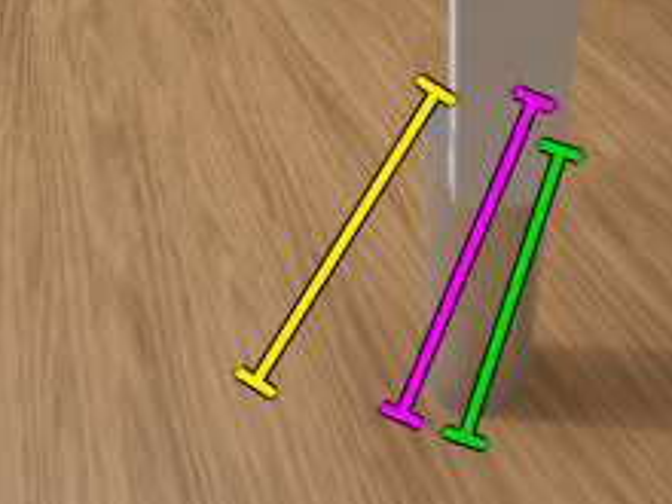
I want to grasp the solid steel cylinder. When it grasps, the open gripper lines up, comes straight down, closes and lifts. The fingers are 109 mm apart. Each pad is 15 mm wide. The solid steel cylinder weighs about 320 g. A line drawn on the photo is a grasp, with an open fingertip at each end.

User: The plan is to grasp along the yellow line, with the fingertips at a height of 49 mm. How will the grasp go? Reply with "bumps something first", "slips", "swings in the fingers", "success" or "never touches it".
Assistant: never touches it
